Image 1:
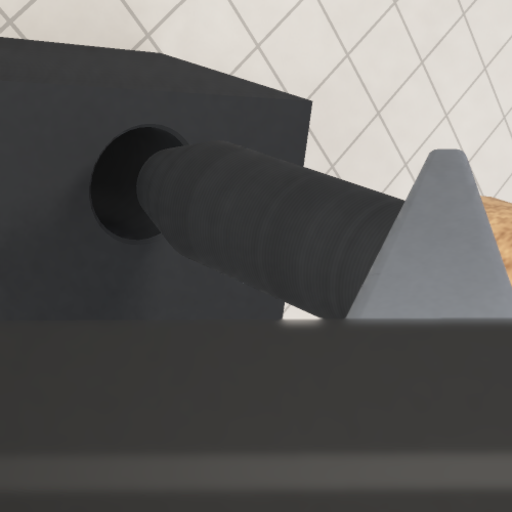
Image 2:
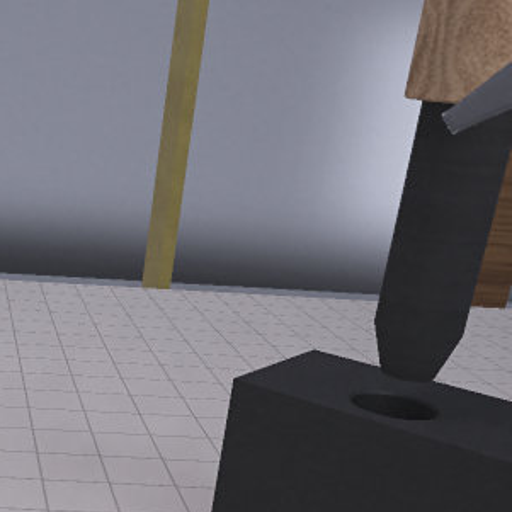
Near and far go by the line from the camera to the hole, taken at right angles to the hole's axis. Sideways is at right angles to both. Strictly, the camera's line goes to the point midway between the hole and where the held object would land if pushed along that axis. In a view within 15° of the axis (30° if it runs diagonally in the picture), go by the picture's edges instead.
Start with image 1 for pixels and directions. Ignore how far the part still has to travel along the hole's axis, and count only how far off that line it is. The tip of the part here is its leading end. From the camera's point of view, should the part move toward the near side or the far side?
Toward the far side.

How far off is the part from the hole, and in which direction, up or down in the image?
1.7 mm up

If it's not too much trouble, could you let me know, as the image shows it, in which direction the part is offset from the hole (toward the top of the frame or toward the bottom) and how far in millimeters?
Toward the top of the frame, 1.7 mm

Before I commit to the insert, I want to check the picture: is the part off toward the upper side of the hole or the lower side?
It's off toward the upper side in the picture.
